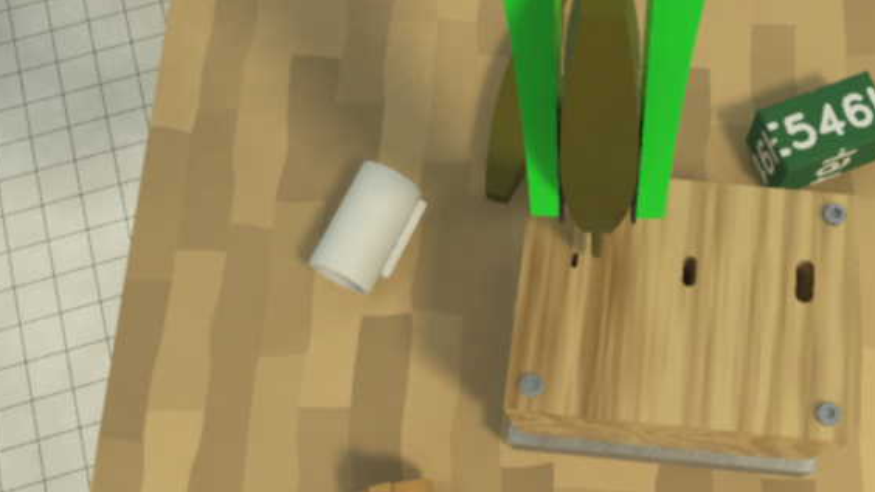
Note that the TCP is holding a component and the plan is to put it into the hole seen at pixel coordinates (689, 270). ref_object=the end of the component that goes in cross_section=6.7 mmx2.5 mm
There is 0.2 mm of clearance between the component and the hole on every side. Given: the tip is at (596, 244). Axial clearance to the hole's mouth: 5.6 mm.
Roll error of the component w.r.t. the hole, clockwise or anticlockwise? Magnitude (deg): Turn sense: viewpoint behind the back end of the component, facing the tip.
Anticlockwise, 4.0°
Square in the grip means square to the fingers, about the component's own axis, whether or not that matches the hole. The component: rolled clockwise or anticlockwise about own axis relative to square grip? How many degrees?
0.0°
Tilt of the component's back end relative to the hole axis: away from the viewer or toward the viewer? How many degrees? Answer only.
0.0°
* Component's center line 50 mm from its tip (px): (600, 124)
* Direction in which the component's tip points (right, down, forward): [0.00, 0.22, 0.98]
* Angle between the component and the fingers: 25.5°
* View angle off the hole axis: 20.9°
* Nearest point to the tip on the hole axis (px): (692, 262)
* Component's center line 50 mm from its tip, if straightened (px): (600, 124)
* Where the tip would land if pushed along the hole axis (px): (596, 253)
